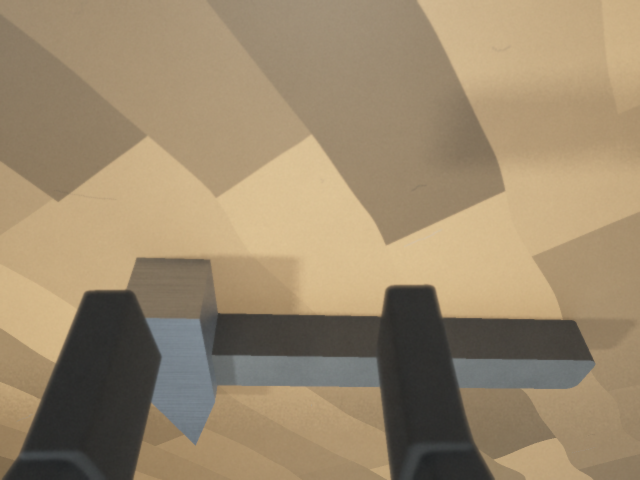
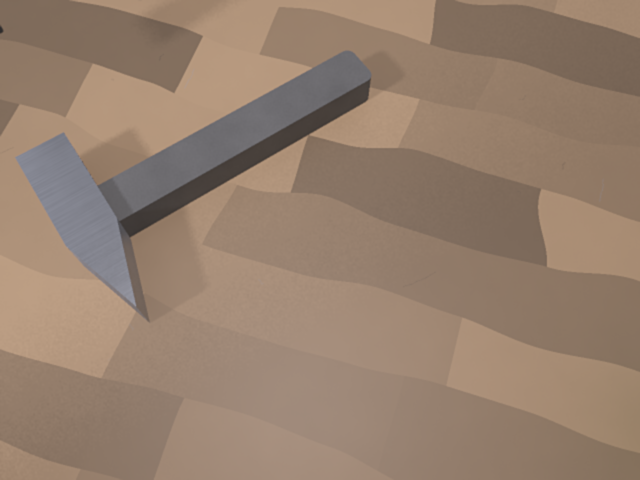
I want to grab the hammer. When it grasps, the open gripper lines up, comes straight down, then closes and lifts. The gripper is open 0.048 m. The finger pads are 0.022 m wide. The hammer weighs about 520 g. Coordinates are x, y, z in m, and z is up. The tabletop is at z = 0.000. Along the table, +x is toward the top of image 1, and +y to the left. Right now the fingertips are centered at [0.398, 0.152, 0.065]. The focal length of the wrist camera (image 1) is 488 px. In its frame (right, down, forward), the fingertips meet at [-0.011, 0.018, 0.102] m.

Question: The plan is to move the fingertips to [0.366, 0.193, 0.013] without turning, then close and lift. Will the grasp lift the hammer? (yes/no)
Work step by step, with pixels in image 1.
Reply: Open fingertips: [85, 252] and [231, 250]
Their height above the table: 0.013 m
Way in: clear.
Between the pads: nothing. They close 0.006 m to the side of it.
Answer: no

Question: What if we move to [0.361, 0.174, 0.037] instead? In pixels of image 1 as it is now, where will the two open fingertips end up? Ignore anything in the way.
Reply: [128, 321] and [288, 318]

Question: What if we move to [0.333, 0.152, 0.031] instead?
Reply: [217, 352] and [353, 349]

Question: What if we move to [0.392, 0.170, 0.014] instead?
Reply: [131, 191] and [297, 189]

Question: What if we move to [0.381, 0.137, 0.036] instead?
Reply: [242, 274] and [416, 271]

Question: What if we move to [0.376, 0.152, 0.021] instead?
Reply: [200, 246] and [358, 243]

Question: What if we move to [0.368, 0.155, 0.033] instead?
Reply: [189, 295] and [350, 293]
